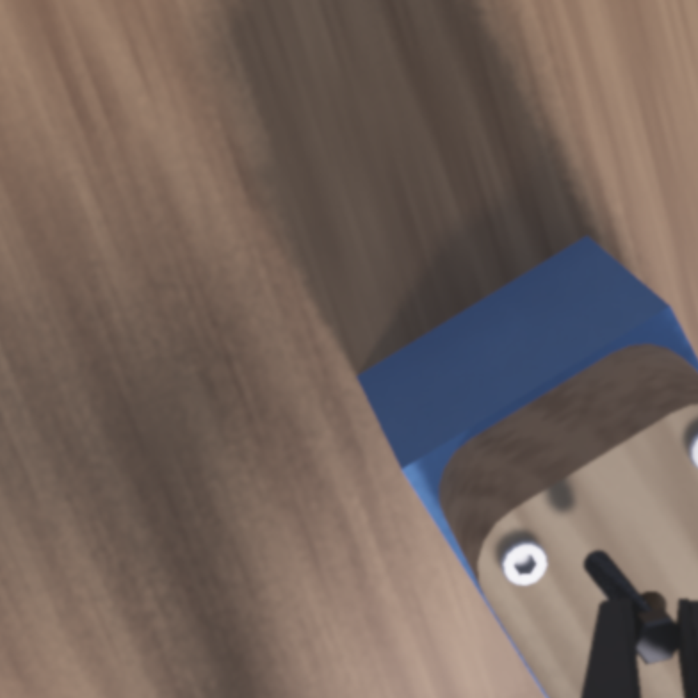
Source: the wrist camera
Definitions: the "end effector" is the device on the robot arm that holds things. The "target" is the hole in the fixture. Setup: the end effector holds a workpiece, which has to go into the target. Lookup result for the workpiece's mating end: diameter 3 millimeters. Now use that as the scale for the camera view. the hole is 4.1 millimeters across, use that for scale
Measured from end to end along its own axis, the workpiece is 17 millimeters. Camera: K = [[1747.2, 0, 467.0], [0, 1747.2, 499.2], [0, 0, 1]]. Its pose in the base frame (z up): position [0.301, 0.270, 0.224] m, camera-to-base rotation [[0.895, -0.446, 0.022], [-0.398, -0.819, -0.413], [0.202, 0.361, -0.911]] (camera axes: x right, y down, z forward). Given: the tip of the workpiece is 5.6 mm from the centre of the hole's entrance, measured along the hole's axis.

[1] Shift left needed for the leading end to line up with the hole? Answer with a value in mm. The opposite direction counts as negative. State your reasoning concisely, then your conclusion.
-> Leading end at [595, 561], hole at [649, 607]
Gap along the axis ≈ 5.6 mm
Pushed straight in, it lands at [581, 541]
Its miss has a component of 70.2 px left
Scale that way ≈ 9.0 px/mm
Offset = 70.2 / 9.0 = 7.8 mm
Answer: -7.8
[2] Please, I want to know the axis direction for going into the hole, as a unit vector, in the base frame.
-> [0.00, 0.00, -1.00]
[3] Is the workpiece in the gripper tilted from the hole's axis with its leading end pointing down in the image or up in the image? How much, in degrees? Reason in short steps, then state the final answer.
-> Leading end at [595, 561]
10 mm back along its center line: [632, 607]
If it were straight, that would be at [623, 601]
The difference has a component of 6.8 px down in the image
At about 9.25 px/mm, that's 6.8 / 9.25 = 0.7 mm
Its back end leans asin(0.7 / 10) = 4° that way, so its leading end points up in the image
Answer: Up, 4°
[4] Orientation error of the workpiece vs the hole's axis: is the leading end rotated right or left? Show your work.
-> Leading end at [595, 561]
10 mm back along its center line: [632, 607]
If it were straight, that would be at [623, 601]
The difference has a component of 9.2 px right
At about 9.84 px/mm, that's 9.2 / 9.84 = 0.9 mm
Its back end leans asin(0.9 / 10) = 5° that way, so its leading end points left
Answer: Left
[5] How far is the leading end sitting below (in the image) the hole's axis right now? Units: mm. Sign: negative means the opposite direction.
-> -8.6
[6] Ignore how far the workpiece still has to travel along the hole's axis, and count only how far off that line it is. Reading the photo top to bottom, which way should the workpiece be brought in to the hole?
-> Toward the bottom
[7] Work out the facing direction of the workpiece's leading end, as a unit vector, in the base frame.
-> [-0.06, 0.10, -0.99]
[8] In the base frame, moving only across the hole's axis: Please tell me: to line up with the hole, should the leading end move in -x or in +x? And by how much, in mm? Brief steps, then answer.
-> Move right ≈ 7.8 mm, along [0.91, -0.41, 0.00]
Move down in the image ≈ 8.6 mm, along [-0.41, -0.91, 0.00]
x: 7.8 × 0.91 + 8.6 × -0.41 = 3.6 mm
Answer: +x, 3.6 mm
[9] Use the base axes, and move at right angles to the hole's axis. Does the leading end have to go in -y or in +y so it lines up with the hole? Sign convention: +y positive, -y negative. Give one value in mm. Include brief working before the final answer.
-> Move right ≈ 7.8 mm, along [0.91, -0.41, 0.00]
Move down in the image ≈ 8.6 mm, along [-0.41, -0.91, 0.00]
y: 7.8 × -0.41 + 8.6 × -0.91 = -11.0 mm
Answer: -11.0
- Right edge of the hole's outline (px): [666, 606]
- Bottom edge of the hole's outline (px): [648, 624]
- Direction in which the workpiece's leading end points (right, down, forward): [-0.29, -0.42, 0.86]
